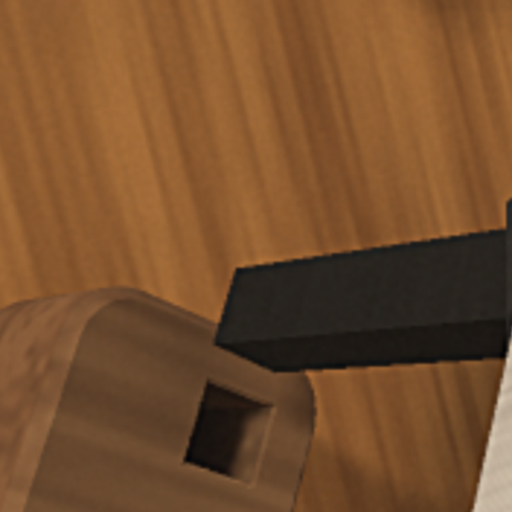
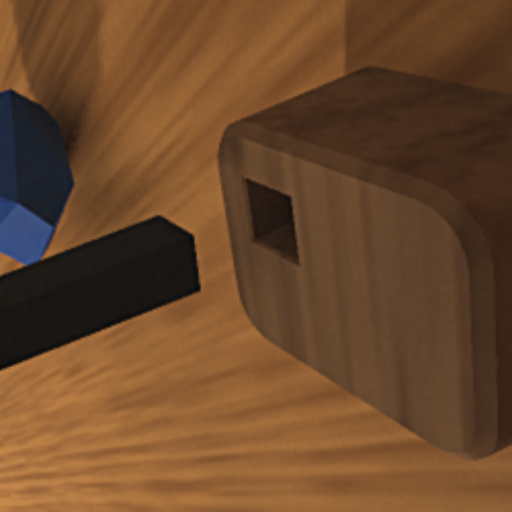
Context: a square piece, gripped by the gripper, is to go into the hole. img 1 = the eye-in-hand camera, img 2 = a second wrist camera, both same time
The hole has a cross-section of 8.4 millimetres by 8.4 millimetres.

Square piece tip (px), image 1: (255, 321)
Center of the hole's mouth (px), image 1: (231, 433)
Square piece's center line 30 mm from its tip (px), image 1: (476, 297)
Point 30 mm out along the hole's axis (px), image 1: (429, 431)
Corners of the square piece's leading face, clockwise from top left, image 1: (235, 268), (296, 299), (275, 373), (212, 344)
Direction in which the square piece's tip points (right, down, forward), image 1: [-0.74, 0.09, 0.66]
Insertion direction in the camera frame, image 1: [-0.72, 0.09, 0.69]
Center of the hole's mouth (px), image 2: (269, 220)
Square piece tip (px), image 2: (179, 252)
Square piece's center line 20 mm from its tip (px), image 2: (37, 307)
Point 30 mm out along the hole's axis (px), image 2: (40, 320)
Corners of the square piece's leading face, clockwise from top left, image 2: (159, 214), (193, 234), (201, 290), (167, 268)
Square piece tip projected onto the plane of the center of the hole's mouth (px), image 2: (225, 232)
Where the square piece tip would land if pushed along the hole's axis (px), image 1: (217, 325)
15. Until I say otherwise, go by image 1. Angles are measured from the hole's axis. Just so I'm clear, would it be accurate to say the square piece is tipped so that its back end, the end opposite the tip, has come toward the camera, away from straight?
No
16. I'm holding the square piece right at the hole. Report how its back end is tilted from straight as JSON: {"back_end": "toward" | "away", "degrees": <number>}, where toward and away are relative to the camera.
{"back_end": "away", "degrees": 2}
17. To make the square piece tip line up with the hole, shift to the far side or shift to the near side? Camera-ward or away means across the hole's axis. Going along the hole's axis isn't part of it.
Far side
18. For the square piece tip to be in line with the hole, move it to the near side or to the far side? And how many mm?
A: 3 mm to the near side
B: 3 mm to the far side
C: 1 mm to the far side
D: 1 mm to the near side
C
